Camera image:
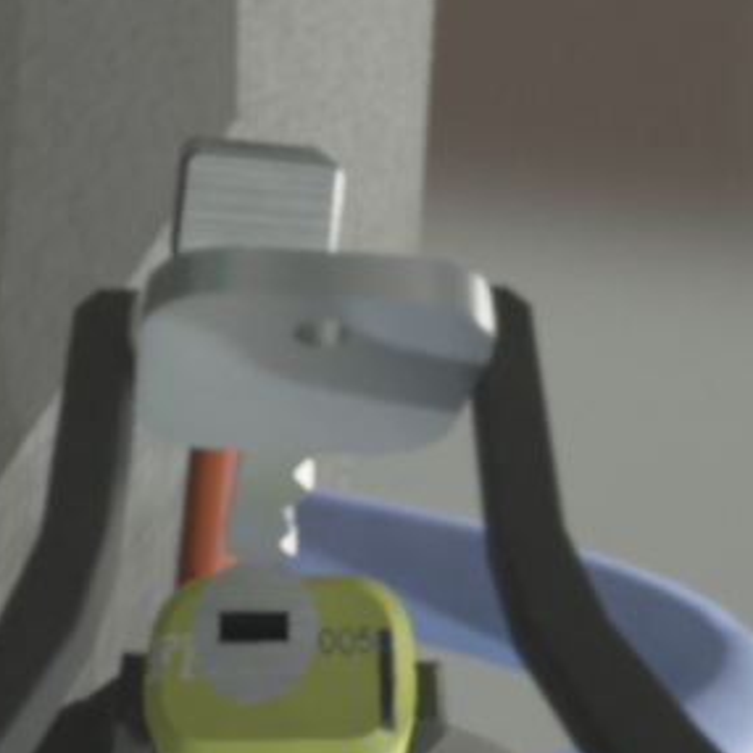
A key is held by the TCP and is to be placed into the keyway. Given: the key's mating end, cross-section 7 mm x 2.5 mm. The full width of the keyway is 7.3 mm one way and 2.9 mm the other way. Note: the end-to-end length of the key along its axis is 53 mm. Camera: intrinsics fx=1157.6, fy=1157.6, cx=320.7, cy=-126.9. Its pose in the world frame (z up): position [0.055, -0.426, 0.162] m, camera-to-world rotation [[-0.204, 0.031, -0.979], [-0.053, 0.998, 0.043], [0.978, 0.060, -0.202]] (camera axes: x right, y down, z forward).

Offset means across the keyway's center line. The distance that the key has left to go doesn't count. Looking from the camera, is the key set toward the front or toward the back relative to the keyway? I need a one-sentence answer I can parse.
It is set toward the back.
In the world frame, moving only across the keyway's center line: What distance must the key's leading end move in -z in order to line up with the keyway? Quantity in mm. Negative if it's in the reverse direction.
-0.4
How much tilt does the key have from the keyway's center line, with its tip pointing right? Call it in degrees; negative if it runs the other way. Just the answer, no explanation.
-7
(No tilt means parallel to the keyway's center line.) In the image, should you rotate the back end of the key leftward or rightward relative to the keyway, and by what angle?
Leftward, 7°
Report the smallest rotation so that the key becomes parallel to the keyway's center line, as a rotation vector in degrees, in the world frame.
[5, 5, 1]
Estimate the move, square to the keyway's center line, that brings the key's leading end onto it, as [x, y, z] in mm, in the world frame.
[2.8, 2.3, 0.4]
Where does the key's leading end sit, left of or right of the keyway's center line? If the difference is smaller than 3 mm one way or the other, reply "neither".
neither
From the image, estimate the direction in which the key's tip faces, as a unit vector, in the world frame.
[-0.59, 0.77, -0.22]
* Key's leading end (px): [255, 550]
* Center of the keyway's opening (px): [254, 627]
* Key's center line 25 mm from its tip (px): [283, 445]
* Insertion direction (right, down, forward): [-0.01, 0.75, 0.67]
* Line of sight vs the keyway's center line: 15 deg
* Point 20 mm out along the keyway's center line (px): [247, 558]
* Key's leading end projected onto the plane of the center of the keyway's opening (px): [258, 587]
